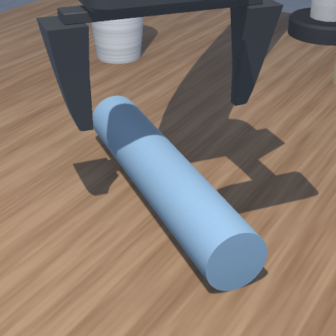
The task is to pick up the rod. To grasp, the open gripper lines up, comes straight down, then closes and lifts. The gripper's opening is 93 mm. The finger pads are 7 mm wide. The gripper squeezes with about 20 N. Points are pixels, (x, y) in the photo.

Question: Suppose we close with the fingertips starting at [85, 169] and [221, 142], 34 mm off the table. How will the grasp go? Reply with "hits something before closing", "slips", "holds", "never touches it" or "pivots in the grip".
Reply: slips
